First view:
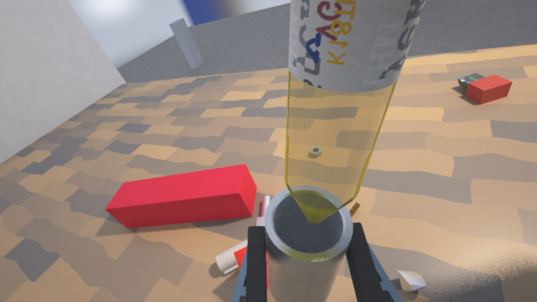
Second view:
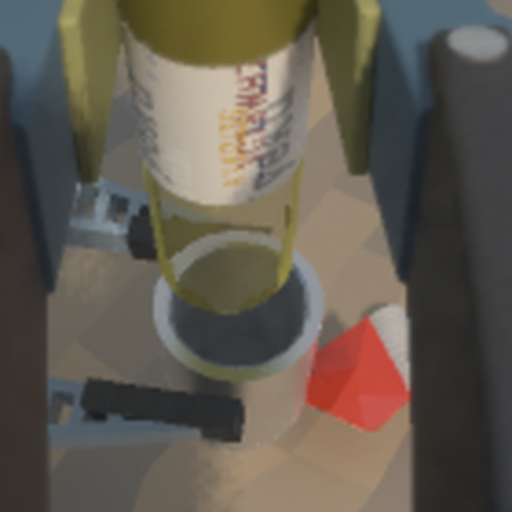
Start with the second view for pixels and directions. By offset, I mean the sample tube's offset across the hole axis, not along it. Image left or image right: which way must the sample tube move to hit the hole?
Image right

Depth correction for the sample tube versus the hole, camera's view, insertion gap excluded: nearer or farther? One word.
farther

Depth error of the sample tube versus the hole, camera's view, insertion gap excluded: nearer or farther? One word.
nearer

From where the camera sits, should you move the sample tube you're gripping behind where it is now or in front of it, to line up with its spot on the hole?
Behind
